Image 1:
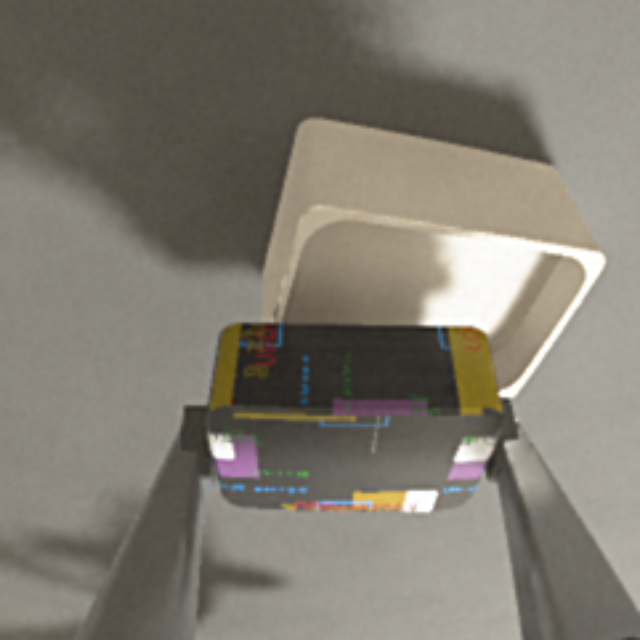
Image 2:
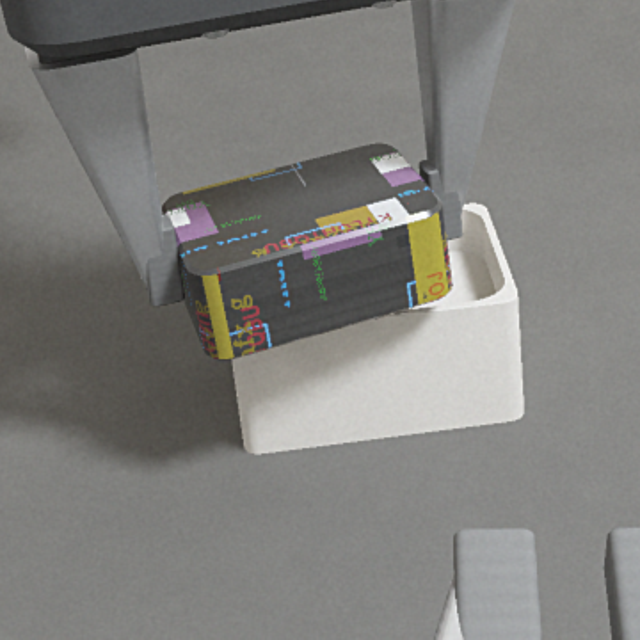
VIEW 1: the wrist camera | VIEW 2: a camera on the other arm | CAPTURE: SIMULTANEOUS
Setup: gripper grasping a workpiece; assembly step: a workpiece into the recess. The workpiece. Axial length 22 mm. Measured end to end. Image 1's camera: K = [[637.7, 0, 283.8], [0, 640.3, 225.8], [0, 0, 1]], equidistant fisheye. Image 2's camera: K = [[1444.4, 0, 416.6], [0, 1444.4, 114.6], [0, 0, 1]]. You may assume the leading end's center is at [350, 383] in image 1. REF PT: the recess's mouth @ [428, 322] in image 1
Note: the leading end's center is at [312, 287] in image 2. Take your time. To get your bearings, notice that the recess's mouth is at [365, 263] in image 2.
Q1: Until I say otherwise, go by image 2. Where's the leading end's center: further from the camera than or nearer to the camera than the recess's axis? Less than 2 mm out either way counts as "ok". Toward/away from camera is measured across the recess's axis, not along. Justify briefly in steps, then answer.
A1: Image 2: leading end at [312, 287], recess at [365, 263]
Image 1: leading end at [350, 383], recess at [428, 322]
Let g be the gap along the axis, d the offset away from image 2's camera, and s the offset to the right in image 2
s ≈ -12.8 mm
In image 2 it looks -4.3 mm out along the axis: 0.88 g + 0.47 d + 0.01 s = -4.3
In image 1 it looks 9.8 mm out along the axis: 0.76 g - 0.57 d + 0.32 s = 9.8
Solving: g = 4.8 mm, d = -17.9 mm
=> nearer
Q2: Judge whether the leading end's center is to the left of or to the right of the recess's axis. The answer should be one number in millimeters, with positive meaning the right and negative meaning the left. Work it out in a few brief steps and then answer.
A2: Leading end at [312, 287], recess at [365, 263]
Gap along the axis ≈ 4.8 mm
Pushed straight in, it lands at [315, 306]
Its miss has a component of 54.6 px to the left
Scale that way ≈ 4.28 px/mm
Offset = 54.6 / 4.28 = 12.8 mm
=> -12.8
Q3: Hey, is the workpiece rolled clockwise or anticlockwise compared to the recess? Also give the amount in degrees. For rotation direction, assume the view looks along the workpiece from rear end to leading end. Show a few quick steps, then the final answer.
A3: Across its leading end, its midline runs from [195, 320] to [425, 256]
Matched to the recess, that would run from [193, 307] to [431, 268]
So it's rolled about 12° anticlockwise
=> anticlockwise, 12°
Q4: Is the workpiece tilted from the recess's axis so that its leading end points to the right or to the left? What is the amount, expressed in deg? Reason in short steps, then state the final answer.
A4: Leading end at [312, 287]
20 mm back along its center line: [299, 209]
If it were straight, that would be at [303, 208]
The difference has a component of 4.4 px to the left
At about 4.53 px/mm, that's 4.4 / 4.53 = 1.0 mm
Its rear end leans asin(1.0 / 20) = 3° that way, so its leading end points to the right
=> right, 3°
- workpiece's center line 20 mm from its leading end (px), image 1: [351, 461]
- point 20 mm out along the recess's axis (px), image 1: [444, 398]
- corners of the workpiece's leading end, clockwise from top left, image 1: [221, 321], [487, 324], [454, 430], [236, 428]
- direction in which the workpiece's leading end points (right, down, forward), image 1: [0.05, -0.63, 0.77]
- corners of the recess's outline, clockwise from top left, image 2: [235, 234], [478, 205], [511, 296], [234, 330]
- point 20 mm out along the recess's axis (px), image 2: [357, 188]
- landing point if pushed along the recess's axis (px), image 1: [349, 367]
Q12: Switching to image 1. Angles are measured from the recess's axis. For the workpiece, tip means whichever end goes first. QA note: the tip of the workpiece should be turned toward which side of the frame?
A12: Left
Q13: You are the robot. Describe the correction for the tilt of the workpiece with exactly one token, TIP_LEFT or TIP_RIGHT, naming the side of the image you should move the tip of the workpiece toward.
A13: TIP_LEFT
